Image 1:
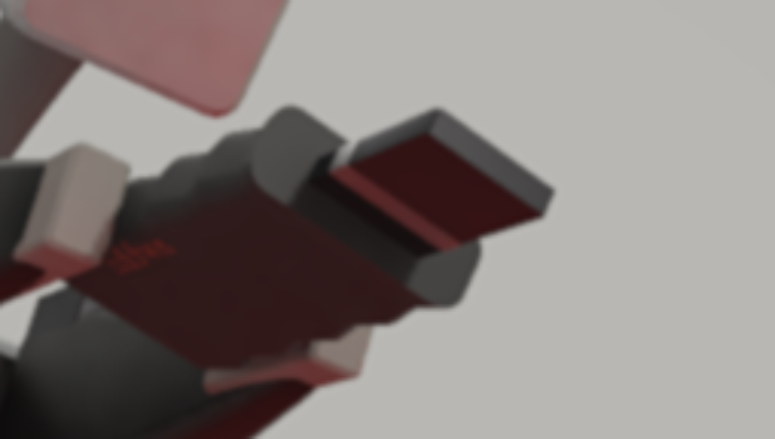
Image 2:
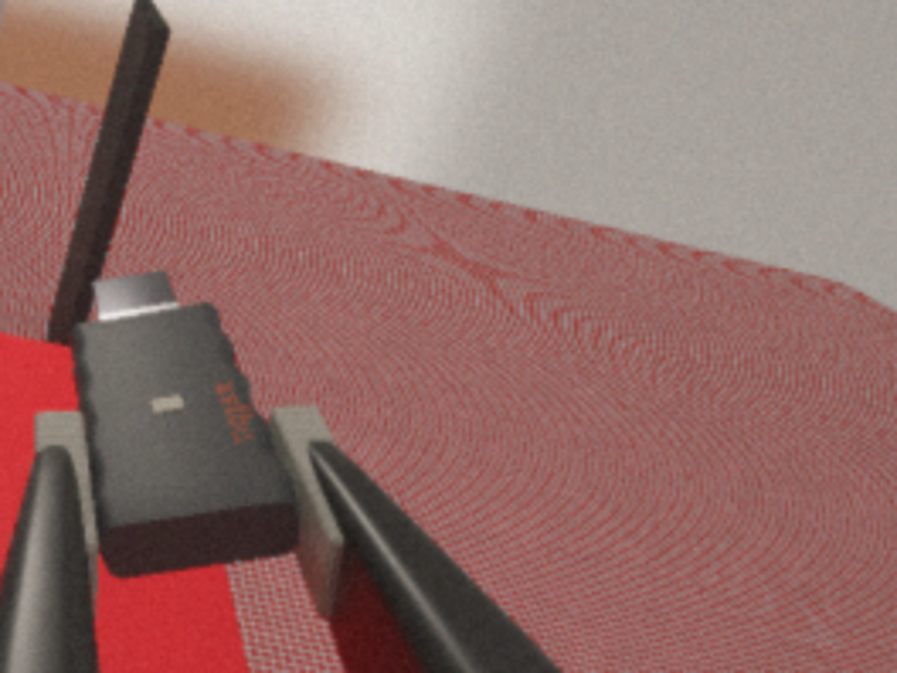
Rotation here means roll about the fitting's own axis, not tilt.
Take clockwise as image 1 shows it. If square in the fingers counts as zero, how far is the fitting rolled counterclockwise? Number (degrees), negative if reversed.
-9

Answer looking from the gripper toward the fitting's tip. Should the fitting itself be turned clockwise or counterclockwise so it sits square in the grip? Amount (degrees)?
clockwise, 9 deg

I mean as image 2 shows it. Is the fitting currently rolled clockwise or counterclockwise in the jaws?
counterclockwise

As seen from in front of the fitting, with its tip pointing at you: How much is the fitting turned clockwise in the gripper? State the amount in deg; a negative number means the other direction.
+9
